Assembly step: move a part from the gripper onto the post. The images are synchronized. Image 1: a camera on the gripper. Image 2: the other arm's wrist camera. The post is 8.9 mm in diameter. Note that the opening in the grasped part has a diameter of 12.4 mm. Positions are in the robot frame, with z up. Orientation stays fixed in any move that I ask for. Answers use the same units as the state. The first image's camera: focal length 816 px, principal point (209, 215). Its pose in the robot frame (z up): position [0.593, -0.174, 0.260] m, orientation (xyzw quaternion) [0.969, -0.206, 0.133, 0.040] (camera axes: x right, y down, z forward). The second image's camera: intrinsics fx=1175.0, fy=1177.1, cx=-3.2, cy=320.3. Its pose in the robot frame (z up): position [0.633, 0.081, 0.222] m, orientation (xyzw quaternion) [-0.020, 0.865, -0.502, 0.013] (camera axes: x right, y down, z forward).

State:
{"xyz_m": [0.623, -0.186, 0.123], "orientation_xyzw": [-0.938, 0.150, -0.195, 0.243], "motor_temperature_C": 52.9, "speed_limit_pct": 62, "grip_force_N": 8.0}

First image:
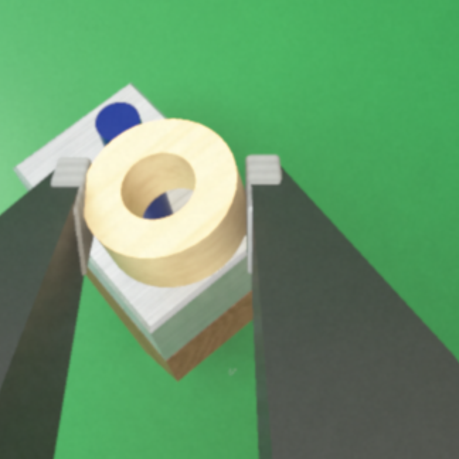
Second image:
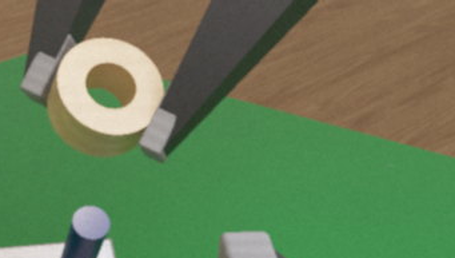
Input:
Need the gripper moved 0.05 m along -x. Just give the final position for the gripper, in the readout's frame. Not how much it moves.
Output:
[0.573, -0.186, 0.123]
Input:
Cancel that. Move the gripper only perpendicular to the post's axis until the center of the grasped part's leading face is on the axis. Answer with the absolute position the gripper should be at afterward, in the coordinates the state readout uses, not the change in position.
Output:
[0.624, -0.163, 0.107]
